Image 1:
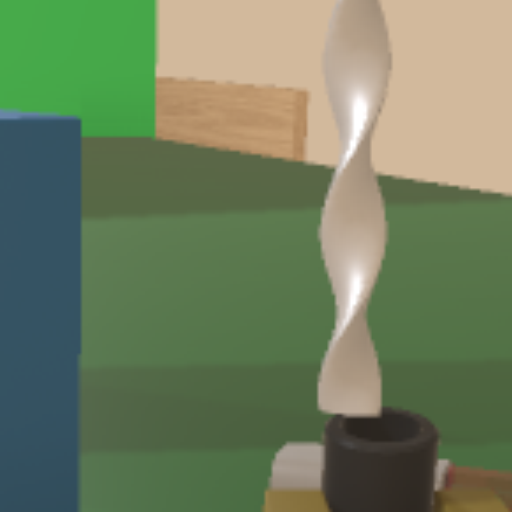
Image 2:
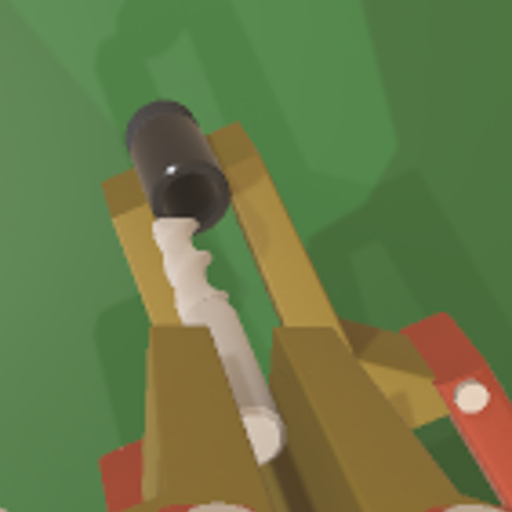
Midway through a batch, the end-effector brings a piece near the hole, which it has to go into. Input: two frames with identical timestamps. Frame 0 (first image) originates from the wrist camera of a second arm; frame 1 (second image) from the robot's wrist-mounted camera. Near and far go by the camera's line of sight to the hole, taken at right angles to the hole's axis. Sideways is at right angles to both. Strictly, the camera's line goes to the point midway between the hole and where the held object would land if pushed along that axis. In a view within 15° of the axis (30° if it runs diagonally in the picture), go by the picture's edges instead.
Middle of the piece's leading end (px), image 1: (349, 411)
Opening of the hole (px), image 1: (381, 426)
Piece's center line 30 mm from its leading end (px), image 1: (357, 66)
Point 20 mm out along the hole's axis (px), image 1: (396, 212)
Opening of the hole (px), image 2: (191, 199)
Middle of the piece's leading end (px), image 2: (174, 226)
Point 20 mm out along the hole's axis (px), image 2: (222, 267)
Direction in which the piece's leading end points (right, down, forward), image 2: [-0.02, -0.36, 0.93]
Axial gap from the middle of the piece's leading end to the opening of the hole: 2.1 mm
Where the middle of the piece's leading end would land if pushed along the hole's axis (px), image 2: (171, 220)
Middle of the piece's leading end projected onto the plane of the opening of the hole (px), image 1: (347, 433)
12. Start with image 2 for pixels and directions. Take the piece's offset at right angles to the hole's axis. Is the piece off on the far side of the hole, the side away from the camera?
Yes
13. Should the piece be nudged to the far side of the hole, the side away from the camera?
No
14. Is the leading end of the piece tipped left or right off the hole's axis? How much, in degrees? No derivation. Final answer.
0°
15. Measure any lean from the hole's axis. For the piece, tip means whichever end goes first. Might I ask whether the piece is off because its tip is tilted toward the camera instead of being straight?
No
